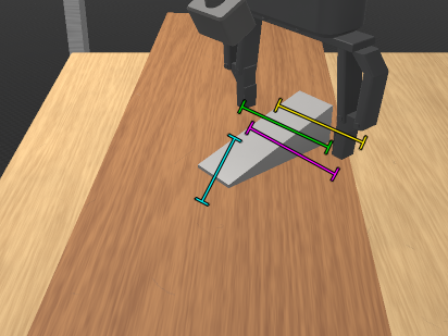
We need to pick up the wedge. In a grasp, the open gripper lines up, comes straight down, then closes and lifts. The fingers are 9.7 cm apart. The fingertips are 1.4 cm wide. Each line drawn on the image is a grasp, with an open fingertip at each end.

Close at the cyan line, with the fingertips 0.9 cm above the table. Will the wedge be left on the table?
Yes
